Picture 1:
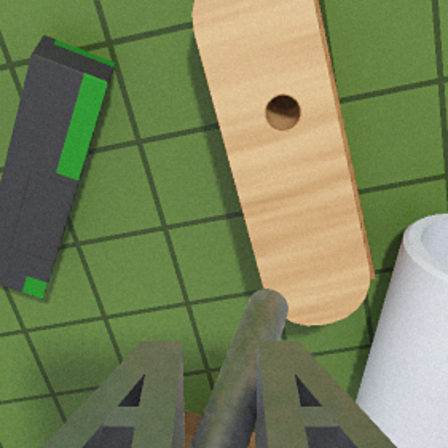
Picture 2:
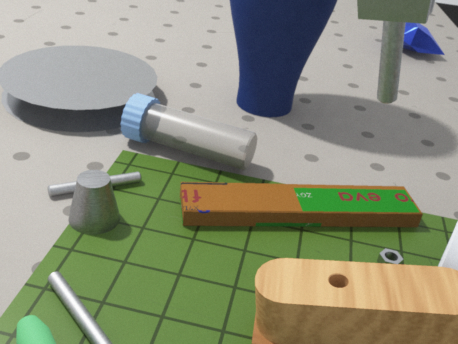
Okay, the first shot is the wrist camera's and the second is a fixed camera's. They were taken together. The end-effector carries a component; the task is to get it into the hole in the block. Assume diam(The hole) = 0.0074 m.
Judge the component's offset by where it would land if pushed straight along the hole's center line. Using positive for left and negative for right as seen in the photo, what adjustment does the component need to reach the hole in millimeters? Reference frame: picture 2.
+9.9 mm
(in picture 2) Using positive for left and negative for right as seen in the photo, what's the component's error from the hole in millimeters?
-9.9 mm
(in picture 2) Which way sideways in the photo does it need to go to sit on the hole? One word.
left
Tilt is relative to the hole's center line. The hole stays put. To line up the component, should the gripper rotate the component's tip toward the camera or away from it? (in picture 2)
Rotate the tip 6° toward the camera.
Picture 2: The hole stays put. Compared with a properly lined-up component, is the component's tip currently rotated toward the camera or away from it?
The tip is rotated 6° away from the camera.
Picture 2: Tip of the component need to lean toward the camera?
Yes
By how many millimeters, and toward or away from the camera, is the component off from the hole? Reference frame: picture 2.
1.3 mm toward the camera.
